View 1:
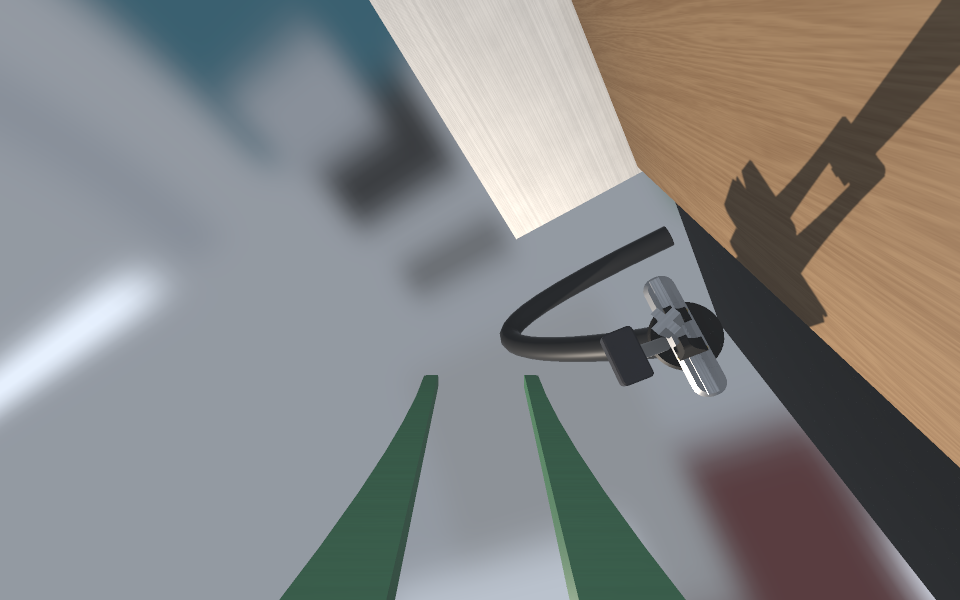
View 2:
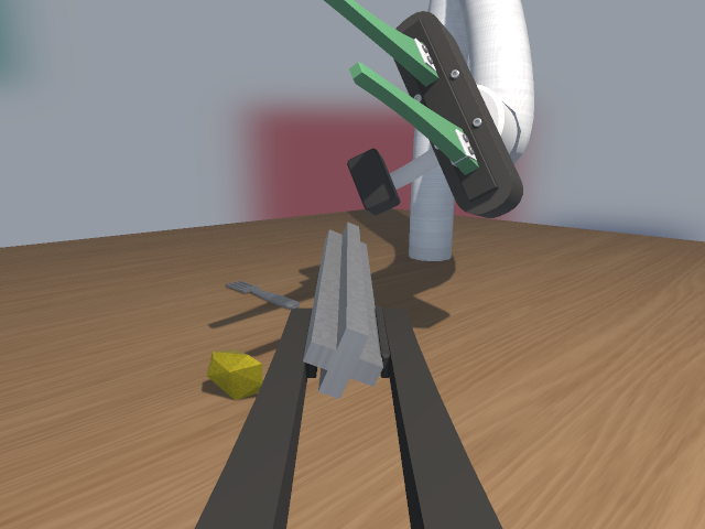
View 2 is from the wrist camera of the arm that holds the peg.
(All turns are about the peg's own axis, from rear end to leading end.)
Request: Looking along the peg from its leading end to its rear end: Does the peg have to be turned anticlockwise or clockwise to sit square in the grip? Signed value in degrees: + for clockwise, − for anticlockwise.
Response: 22.1
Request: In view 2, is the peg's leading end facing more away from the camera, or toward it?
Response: Away
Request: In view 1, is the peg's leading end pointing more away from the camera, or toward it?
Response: Toward
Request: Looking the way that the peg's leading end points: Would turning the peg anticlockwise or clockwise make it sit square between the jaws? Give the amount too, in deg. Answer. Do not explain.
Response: Anticlockwise, 22.1°
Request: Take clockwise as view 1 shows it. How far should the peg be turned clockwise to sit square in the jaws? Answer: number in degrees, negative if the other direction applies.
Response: 22.1
